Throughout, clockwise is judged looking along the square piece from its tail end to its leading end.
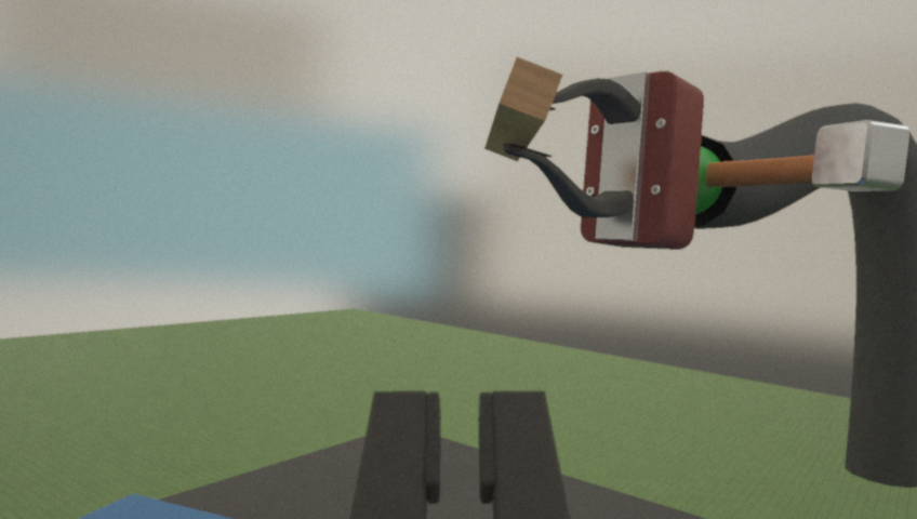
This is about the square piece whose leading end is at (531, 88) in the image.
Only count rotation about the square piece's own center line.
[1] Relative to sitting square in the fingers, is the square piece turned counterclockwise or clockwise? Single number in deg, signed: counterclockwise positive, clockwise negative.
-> 16
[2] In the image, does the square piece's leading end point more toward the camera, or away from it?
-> toward
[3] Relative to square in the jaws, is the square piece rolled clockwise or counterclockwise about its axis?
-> counterclockwise
